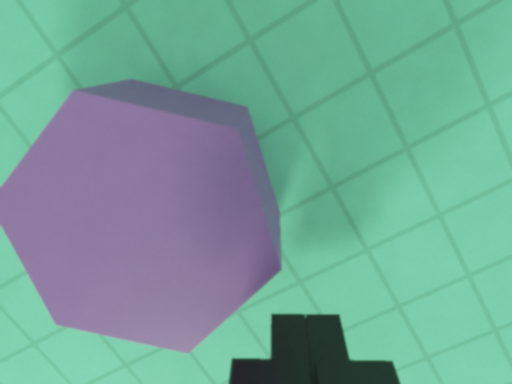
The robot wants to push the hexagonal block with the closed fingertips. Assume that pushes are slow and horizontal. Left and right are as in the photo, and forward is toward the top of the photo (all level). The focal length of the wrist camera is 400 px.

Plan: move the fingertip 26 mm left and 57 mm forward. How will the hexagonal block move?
It slides, and turns counterclockwise by about 30° (seen from above).

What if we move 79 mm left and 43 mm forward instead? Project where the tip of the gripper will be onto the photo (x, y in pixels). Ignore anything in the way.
(64, 205)

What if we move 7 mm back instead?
(303, 340)

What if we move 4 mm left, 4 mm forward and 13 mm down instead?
(291, 290)

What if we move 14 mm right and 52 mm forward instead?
(358, 181)

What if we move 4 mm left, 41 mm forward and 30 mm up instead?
(304, 263)
